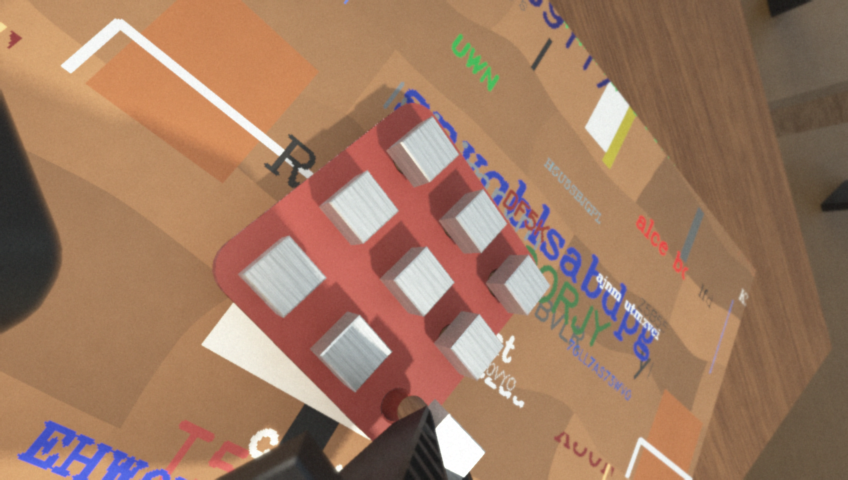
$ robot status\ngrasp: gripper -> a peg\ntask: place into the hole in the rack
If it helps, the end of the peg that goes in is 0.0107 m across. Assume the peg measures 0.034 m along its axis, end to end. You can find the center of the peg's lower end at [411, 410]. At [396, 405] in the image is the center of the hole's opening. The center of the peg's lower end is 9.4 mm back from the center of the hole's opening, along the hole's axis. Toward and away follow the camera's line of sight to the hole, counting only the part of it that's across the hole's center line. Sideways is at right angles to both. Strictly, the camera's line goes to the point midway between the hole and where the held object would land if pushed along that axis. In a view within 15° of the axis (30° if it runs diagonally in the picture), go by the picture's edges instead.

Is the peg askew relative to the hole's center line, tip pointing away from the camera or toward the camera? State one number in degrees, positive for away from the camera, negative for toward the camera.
+6

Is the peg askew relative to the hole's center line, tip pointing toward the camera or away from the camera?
away

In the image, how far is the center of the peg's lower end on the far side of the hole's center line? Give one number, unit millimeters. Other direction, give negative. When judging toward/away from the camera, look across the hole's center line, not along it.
+0.6

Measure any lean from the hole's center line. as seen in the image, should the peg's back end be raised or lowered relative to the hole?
it should be raised.

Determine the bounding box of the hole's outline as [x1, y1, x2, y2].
[382, 389, 410, 421]

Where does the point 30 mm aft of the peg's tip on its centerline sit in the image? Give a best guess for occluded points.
[442, 450]

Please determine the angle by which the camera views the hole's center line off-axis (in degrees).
31°

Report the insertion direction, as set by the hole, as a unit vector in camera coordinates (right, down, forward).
[-0.48, 0.05, 0.87]

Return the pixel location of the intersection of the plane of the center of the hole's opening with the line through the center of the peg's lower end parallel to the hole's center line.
[400, 403]

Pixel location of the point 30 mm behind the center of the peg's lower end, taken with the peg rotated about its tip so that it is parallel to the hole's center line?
[458, 440]
